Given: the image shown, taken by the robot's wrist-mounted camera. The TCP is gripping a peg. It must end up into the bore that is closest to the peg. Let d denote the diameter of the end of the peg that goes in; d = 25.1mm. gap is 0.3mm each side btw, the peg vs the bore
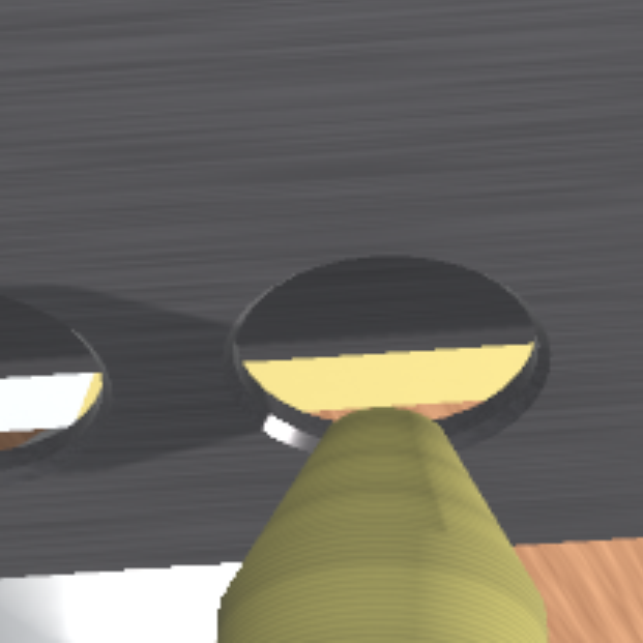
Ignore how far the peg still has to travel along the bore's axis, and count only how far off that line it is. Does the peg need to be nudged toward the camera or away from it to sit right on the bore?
Toward it
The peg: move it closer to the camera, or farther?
Closer
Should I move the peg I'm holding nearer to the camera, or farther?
I should move it nearer.
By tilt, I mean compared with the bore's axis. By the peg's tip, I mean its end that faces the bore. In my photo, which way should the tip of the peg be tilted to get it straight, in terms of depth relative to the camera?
Away from the camera
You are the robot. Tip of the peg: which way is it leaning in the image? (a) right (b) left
a
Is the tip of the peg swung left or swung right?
It's swung right.
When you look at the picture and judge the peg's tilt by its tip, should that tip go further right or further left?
The tip should go further left.
